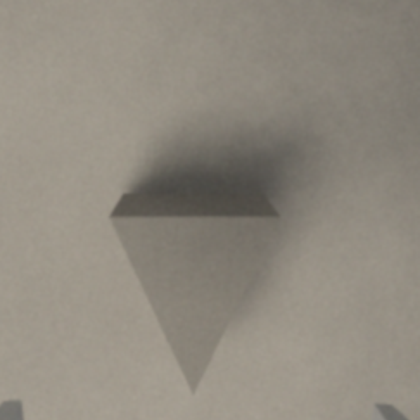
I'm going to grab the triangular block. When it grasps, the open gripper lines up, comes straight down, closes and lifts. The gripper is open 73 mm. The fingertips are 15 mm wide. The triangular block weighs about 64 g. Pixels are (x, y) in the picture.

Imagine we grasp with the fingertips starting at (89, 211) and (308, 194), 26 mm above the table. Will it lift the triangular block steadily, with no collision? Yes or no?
Yes
